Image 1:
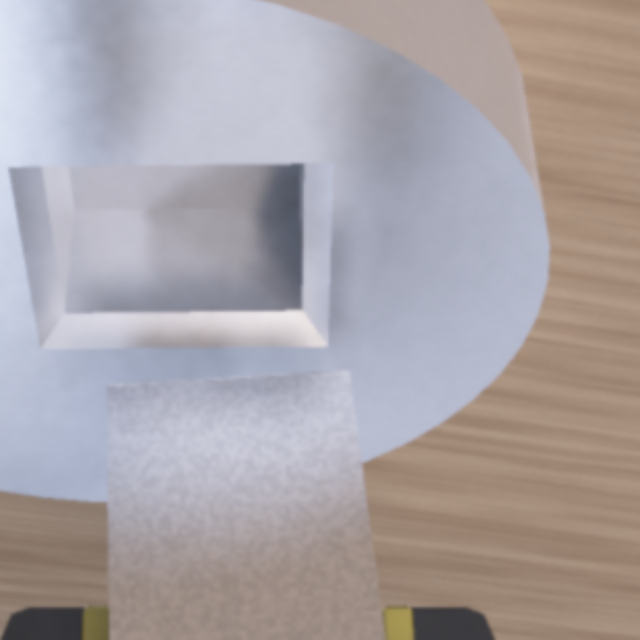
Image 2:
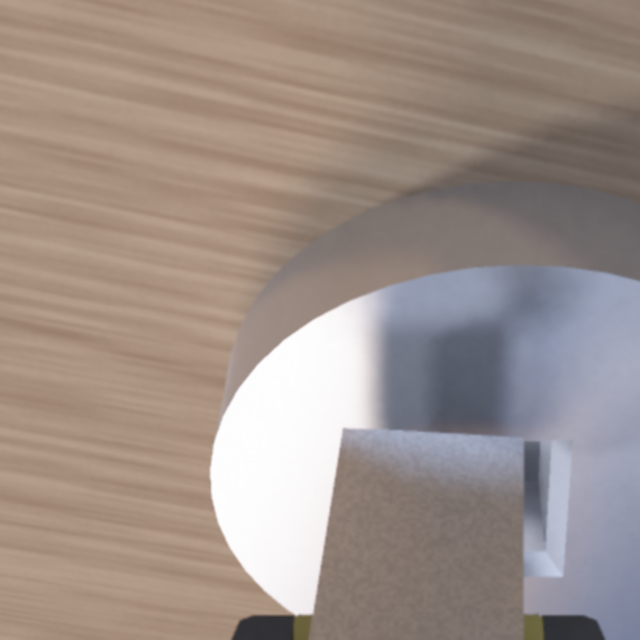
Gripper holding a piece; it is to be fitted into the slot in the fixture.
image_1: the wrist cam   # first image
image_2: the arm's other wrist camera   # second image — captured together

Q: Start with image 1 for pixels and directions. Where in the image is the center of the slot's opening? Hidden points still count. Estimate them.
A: (177, 262)
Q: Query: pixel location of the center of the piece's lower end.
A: (229, 439)
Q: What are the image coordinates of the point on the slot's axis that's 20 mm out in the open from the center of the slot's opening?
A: (167, 535)
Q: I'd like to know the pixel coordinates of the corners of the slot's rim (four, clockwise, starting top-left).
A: (38, 184), (304, 181), (303, 332), (62, 334)
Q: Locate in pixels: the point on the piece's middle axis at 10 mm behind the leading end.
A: (238, 574)
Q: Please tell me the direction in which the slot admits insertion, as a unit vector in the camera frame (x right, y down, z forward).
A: [0.00, -0.67, 0.74]
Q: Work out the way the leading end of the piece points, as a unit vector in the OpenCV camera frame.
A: [-0.07, -0.66, 0.74]
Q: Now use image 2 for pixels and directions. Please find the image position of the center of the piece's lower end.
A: (432, 490)
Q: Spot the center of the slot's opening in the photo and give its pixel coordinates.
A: (465, 512)
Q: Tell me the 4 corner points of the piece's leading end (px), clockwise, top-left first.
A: (342, 425), (523, 435), (516, 552), (348, 541)
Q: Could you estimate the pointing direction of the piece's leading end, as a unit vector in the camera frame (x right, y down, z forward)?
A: [0.07, -0.54, 0.84]
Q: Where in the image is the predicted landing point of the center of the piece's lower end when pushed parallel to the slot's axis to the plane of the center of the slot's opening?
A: (431, 434)
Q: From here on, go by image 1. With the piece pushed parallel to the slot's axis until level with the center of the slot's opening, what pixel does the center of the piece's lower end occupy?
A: (229, 355)
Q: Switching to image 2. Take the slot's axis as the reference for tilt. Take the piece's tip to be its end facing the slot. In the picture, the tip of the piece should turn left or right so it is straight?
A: left
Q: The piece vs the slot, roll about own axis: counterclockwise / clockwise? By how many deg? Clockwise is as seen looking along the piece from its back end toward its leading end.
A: clockwise, 1°
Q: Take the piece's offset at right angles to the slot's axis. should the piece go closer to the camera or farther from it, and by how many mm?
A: farther from the camera, 11.8 mm
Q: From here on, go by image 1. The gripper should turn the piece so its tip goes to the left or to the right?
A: So the tip goes to the right.
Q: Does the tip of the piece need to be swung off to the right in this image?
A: Yes.
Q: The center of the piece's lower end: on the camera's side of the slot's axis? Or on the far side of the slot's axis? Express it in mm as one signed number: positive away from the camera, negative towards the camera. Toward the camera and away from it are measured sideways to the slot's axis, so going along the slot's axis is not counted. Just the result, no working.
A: +11.6
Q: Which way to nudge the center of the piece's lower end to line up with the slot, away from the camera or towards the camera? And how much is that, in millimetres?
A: towards, 11.6 mm
